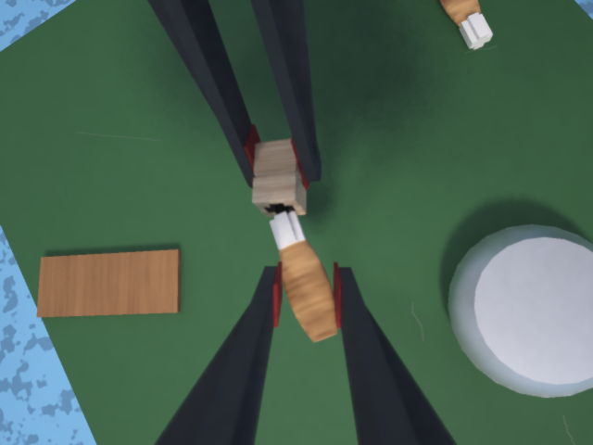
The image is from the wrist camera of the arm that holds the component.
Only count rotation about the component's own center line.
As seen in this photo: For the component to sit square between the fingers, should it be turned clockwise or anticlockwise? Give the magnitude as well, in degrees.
13 degrees clockwise

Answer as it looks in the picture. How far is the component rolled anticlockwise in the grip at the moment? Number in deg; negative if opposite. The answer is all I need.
13

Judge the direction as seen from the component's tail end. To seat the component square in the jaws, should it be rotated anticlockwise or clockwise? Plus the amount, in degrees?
13 degrees clockwise
